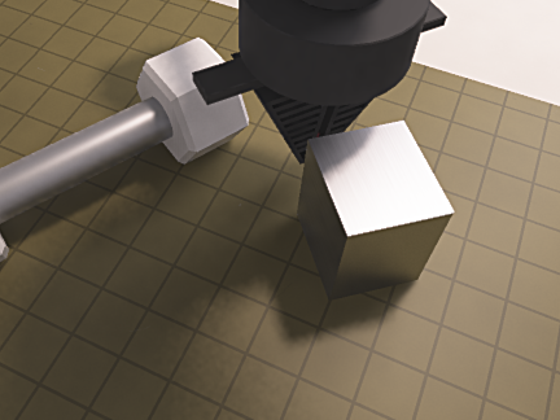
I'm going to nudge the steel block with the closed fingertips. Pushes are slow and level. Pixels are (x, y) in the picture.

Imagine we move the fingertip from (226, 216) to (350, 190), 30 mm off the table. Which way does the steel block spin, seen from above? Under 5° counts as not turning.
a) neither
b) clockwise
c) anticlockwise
b

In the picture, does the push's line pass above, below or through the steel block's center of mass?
Above it

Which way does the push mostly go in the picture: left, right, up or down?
right
